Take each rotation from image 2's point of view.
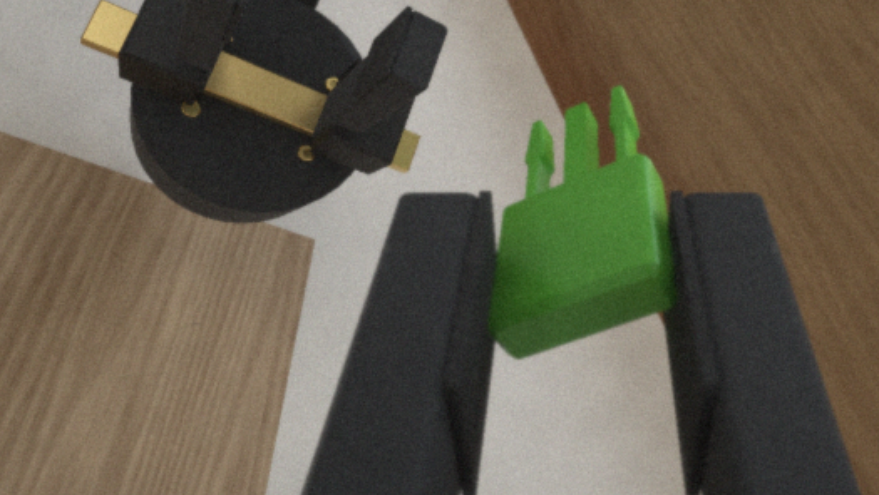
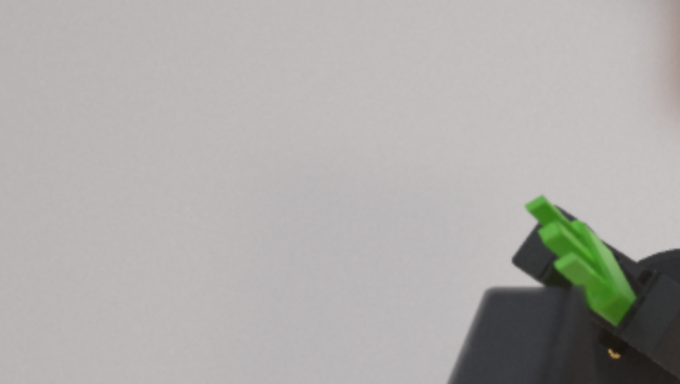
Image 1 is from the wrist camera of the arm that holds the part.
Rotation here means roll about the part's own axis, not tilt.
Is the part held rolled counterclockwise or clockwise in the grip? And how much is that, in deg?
clockwise, 26.4 degrees
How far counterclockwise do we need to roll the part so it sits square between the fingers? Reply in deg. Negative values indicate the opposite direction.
26.4
